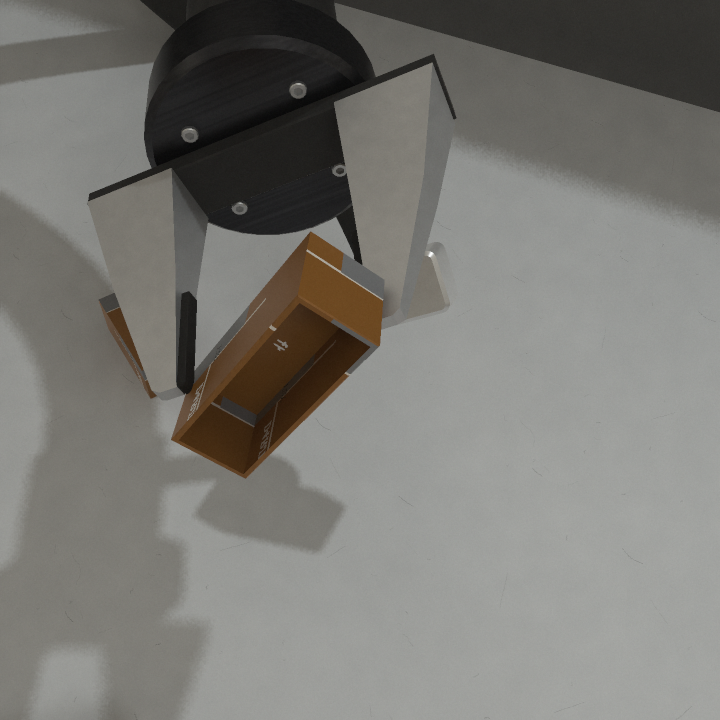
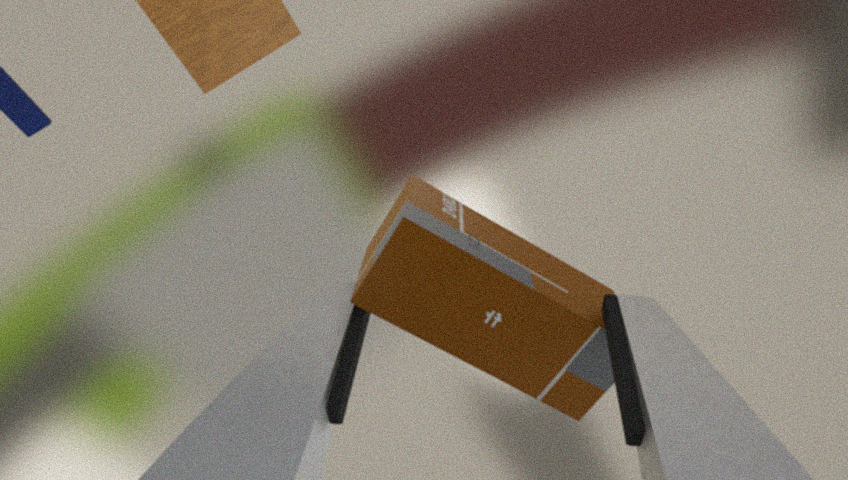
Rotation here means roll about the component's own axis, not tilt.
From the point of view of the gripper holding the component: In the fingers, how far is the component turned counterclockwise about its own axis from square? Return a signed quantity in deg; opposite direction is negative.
-31
